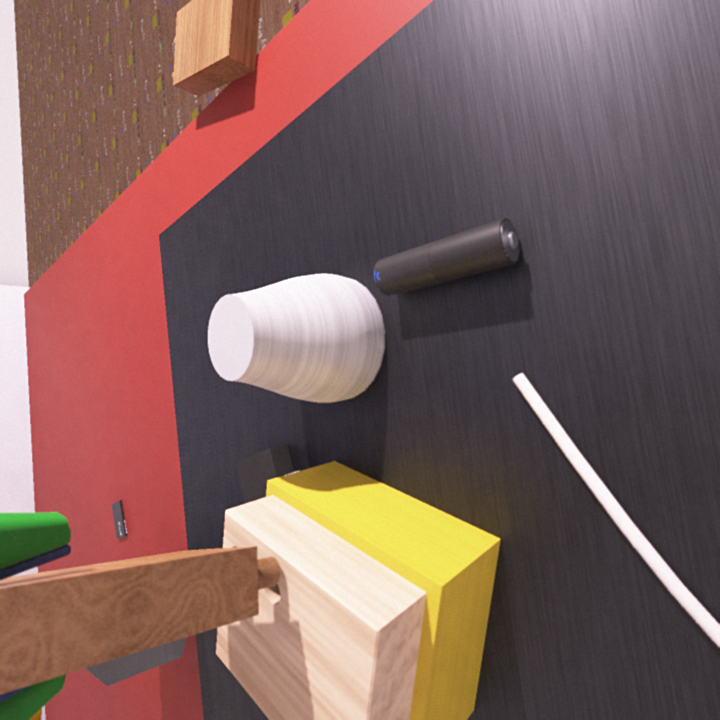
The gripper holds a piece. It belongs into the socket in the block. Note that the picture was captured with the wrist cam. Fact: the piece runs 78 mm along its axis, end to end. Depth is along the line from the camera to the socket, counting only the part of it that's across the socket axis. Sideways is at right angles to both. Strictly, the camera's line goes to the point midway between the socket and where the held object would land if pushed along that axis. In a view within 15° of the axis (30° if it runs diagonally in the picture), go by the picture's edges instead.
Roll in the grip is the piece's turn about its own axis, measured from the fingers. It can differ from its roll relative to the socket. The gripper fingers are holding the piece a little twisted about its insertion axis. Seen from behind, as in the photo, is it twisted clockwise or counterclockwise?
Counterclockwise

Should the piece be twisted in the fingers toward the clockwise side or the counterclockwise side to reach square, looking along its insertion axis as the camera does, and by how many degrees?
the clockwise side, 25 degrees

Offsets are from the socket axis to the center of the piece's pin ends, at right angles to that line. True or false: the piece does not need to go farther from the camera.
False

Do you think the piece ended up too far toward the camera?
Yes

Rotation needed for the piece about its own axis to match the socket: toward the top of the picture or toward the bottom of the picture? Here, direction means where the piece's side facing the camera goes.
Down

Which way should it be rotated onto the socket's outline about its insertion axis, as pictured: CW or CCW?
CW

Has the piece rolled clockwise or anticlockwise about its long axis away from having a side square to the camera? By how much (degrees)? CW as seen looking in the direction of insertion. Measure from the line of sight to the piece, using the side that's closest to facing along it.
Clockwise, 6°

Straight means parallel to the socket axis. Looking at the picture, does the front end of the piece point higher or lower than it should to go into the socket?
lower

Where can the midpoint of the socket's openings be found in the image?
(253, 573)

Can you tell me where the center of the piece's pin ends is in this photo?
(253, 571)

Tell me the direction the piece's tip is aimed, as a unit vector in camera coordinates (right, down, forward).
[0.66, 0.19, 0.73]

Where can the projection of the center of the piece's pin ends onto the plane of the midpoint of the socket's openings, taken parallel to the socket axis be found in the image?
(260, 567)

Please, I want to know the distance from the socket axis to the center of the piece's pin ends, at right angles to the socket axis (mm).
5 mm
